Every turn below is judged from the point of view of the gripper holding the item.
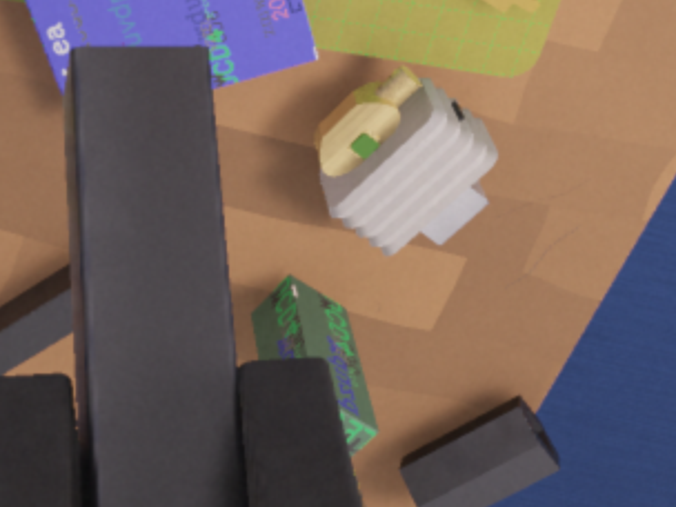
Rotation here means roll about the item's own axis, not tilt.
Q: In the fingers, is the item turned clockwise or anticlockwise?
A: clockwise
